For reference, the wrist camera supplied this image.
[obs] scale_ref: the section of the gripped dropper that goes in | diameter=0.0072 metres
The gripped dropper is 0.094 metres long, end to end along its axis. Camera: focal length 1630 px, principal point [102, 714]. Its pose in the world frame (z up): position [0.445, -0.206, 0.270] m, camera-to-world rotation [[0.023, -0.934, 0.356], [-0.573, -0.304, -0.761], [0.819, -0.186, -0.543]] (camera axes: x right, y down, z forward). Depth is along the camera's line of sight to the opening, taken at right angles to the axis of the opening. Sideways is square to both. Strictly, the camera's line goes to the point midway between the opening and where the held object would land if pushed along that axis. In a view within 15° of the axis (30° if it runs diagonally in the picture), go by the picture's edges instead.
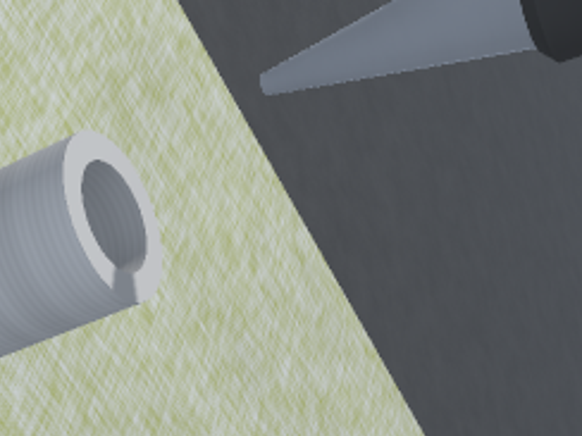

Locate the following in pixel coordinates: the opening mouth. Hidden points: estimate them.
[115, 216]
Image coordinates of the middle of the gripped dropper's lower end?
[263, 85]
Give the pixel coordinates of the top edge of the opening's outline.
[92, 160]
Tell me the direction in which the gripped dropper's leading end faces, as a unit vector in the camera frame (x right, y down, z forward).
[-0.87, 0.15, 0.47]
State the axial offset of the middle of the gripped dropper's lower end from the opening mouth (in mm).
11.5 mm
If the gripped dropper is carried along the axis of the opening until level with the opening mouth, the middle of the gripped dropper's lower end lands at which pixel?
[129, 145]
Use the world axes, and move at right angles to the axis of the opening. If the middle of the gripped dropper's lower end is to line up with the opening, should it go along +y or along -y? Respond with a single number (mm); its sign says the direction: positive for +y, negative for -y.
1.7
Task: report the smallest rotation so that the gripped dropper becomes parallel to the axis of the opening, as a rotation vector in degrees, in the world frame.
[-6, 0, 0]
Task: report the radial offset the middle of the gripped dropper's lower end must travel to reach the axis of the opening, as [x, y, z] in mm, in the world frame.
[-7.5, 1.7, 0.0]
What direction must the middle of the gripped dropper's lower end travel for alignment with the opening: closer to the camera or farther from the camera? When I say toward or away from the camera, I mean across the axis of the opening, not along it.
Closer
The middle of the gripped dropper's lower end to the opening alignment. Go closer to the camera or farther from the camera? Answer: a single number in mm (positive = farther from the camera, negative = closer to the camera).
-6.5
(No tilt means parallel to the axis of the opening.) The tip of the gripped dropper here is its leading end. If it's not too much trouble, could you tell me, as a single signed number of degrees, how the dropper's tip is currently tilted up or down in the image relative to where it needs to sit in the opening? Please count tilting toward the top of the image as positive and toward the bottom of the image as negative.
+4°
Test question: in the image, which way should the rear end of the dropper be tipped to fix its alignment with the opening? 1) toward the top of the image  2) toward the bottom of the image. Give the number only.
1
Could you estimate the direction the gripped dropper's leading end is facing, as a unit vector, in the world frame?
[0.01, 0.10, -1.00]
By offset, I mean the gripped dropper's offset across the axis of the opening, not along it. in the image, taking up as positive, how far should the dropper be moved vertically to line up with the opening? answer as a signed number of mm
-4.2 mm
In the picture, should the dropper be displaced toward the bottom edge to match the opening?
Yes
